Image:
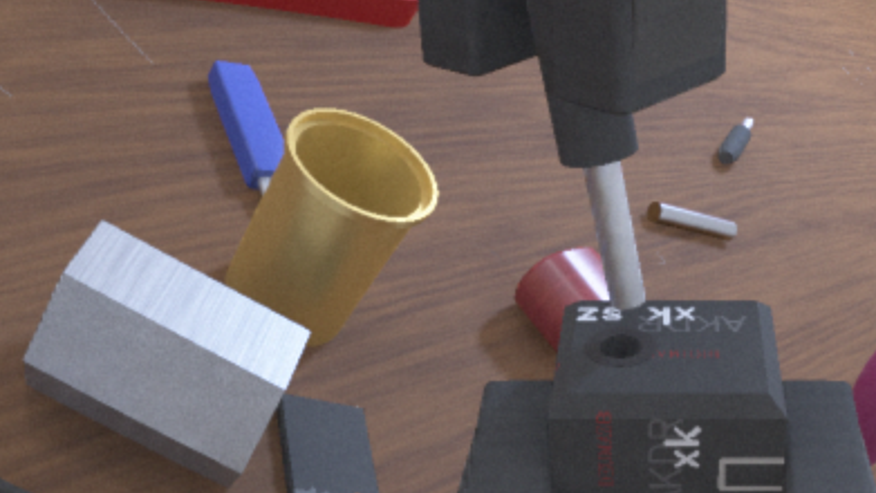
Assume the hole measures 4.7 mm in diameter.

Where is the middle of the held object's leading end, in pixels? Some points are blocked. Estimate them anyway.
[628, 305]
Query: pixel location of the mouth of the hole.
[620, 347]
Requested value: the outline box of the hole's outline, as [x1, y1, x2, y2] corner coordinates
[599, 335, 642, 358]
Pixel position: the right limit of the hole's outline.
[642, 346]
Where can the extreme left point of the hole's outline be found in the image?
[599, 347]
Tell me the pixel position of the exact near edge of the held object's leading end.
[628, 311]
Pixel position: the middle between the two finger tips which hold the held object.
[569, 67]
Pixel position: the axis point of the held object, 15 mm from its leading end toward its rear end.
[604, 180]
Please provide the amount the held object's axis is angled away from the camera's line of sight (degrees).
65
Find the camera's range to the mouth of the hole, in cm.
12.4 cm
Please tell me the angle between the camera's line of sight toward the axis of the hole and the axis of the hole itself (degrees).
58
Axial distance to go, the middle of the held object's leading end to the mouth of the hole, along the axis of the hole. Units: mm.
2 mm
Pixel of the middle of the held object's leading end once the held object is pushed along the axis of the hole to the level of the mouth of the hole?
[629, 323]
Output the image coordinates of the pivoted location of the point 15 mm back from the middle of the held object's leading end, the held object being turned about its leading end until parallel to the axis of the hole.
[626, 182]
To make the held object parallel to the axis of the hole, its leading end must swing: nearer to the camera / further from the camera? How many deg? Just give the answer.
5° further
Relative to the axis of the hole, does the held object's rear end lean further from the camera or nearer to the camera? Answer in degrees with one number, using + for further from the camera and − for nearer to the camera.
5
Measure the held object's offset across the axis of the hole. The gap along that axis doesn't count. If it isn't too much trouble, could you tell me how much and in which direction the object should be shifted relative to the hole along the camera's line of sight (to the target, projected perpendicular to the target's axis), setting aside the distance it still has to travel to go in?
5 mm toward the camera
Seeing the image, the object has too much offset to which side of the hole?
The right
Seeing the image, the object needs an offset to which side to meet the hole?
The left
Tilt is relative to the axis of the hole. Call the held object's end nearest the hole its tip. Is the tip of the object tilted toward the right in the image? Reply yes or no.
yes
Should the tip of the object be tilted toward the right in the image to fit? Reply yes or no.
no
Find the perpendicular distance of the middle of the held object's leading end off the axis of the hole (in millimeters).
5
